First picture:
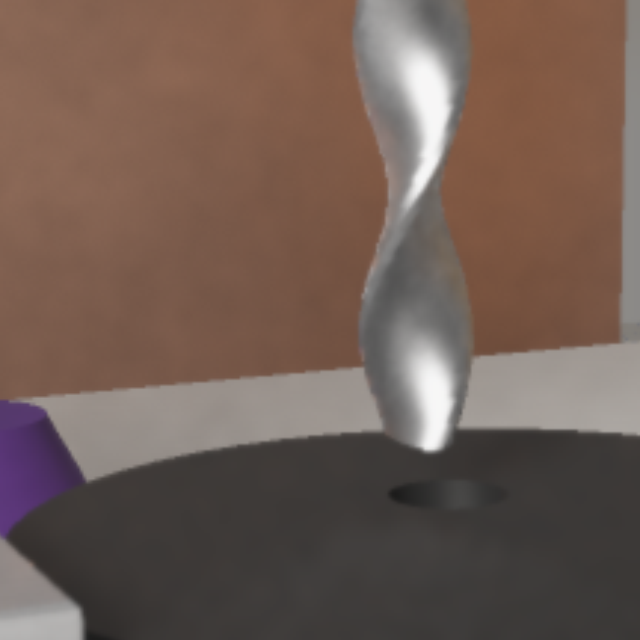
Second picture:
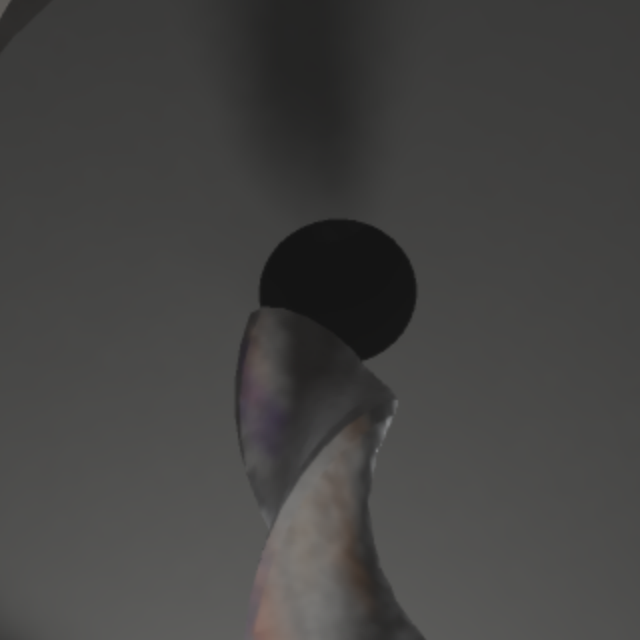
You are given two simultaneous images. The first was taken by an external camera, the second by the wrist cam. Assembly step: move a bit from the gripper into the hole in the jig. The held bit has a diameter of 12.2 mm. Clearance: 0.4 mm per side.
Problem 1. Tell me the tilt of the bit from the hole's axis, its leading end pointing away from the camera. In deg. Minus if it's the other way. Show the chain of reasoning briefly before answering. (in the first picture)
If it were straight, the bit would be seen about 78° from end-on
It's seen about 76° from end-on
Its tail end leans 78 - 76 = 2° nearer to the camera, so its leading end points further from the camera
=> 2
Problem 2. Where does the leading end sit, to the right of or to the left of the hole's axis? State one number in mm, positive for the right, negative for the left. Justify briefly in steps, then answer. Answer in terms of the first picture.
Leading end at (417, 436), hole at (448, 494)
Gap along the axis ≈ 6.6 mm
Pushed straight in, it lands at (417, 496)
Its miss has a component of 31.1 px to the left
Scale that way ≈ 9.31 px/mm
Offset = 31.1 / 9.31 = 3.3 mm
=> -3.3
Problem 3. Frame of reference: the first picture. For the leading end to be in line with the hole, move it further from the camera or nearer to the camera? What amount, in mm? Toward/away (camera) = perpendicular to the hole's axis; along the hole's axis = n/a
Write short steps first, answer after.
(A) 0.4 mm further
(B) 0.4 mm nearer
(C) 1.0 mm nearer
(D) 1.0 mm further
The first picture: leading end at (417, 436), hole at (448, 494)
The second picture: leading end at (310, 356), hole at (337, 292)
Let g be the gap along the axis, d the offset away from the first picture's camera, and s the offset to the right in the first picture
s ≈ -3.3 mm
In the first picture it looks 6.1 mm out along the axis: 0.97 g + 0.24 d = 6.1
In the second picture it looks 4.5 mm out along the axis: 0.43 g - 0.87 d - 0.25 s = 4.5
Solving: g = 6.5 mm, d = -1.0 mm
=> D
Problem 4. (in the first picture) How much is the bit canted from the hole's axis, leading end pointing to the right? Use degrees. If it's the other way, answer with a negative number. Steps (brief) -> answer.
Leading end at (417, 436)
30 mm back along its center line: (413, 154)
If it were straight, that would be at (416, 153)
The difference has a component of 2.5 px to the left
At about 9.69 px/mm, that's 2.5 / 9.69 = 0.3 mm
Its tail end leans asin(0.3 / 30) = 1° that way, so its leading end points to the right
=> 1
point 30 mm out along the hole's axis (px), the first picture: (448, 216)
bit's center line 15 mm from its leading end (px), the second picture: (322, 464)
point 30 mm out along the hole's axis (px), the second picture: (370, 494)
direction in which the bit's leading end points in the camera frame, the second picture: [0.01, -0.25, 0.97]
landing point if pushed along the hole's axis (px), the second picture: (306, 319)
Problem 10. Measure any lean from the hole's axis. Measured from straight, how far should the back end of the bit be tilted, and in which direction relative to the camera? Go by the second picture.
2°, toward the camera
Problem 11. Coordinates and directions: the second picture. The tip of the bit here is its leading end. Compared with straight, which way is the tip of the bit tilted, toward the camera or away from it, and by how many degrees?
Toward the camera, 2°
